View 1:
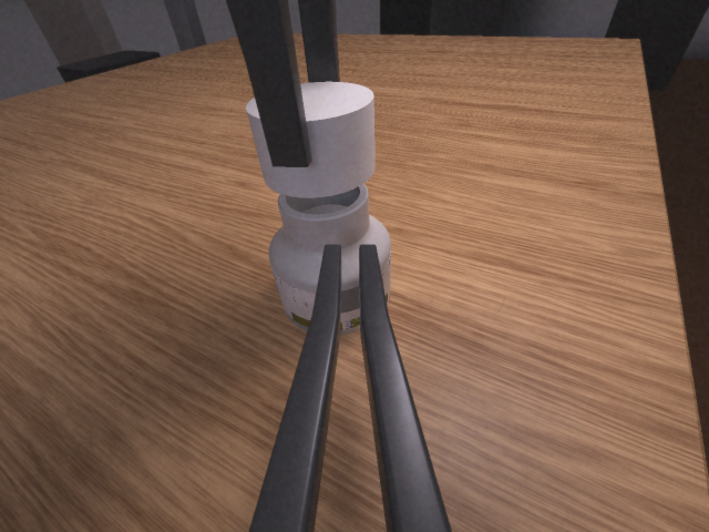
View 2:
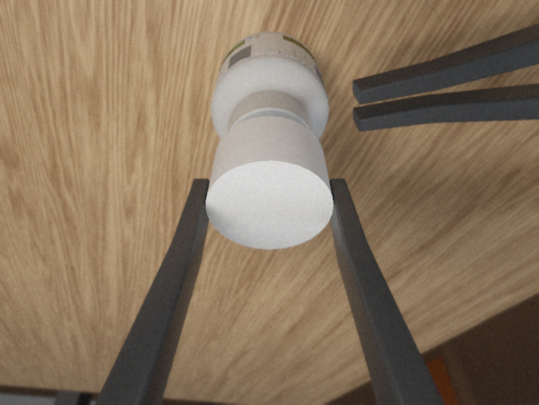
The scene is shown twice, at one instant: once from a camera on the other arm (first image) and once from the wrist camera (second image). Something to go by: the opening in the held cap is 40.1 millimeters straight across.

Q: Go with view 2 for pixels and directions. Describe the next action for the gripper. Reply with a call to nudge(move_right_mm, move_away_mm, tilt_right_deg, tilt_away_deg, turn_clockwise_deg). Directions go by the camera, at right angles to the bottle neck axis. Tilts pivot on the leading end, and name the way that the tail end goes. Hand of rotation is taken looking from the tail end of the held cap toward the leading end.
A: nudge(0.3, -0.1, 0, 0, 0)
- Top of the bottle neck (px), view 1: (322, 193)
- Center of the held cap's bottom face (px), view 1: (319, 169)
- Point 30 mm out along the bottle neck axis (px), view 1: (312, 119)
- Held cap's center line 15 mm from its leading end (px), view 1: (314, 131)
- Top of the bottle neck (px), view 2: (270, 149)
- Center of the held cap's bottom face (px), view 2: (269, 164)
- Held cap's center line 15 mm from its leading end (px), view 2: (269, 189)
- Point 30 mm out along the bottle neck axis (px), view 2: (270, 197)
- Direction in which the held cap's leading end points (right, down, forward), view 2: [0.00, -0.71, 0.70]
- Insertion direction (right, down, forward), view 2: [0.00, -0.71, 0.70]
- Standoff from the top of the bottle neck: 10.5 mm
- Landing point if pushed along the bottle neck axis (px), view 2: (269, 149)
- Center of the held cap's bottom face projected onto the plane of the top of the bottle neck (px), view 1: (322, 193)
